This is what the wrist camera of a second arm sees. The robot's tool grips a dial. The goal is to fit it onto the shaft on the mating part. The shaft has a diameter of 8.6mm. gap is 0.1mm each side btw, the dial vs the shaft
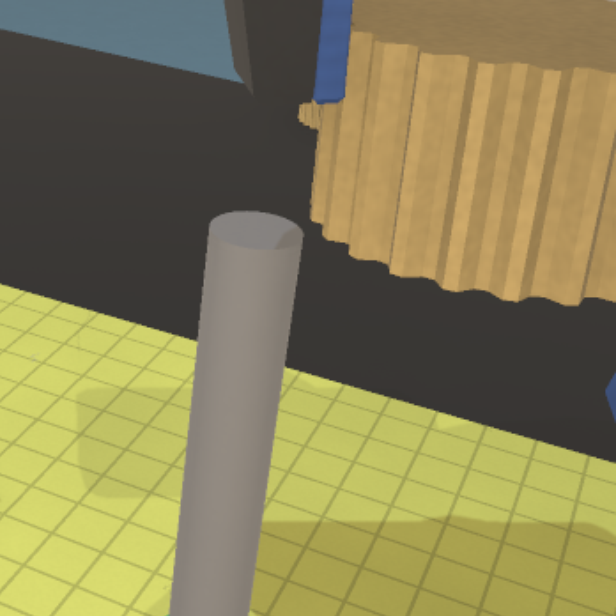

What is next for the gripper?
Tilt the dial's tail end 2 degrees to the right and 2 degrees nearer to the camera, pivoting on its leading end. Move the dial 19 mm to the left and 17 mm further from the camera. Then push it straight on.
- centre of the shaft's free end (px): (256, 229)
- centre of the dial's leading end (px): (498, 226)
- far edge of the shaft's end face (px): (262, 212)
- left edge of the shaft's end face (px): (210, 222)
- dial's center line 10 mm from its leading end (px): (521, 91)
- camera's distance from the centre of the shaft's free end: 11.2 cm
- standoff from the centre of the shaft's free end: 11 mm
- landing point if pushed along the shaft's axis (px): (470, 351)
